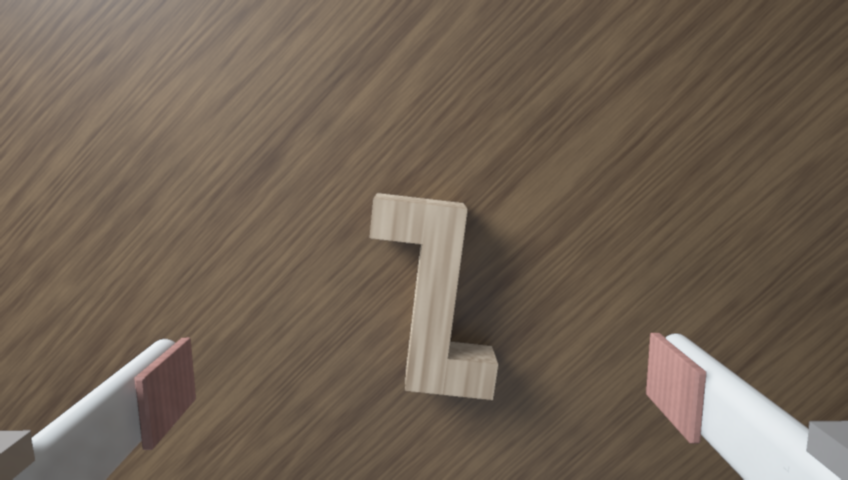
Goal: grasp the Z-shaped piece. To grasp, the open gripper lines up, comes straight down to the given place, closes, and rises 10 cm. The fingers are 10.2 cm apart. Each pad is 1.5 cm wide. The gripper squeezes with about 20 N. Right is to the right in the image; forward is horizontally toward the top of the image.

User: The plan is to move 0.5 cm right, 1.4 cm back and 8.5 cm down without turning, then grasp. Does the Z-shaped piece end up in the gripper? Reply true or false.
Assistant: false

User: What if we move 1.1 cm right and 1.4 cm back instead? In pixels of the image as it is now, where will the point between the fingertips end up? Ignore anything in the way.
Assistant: (467, 422)

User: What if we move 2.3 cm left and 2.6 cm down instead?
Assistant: (334, 327)
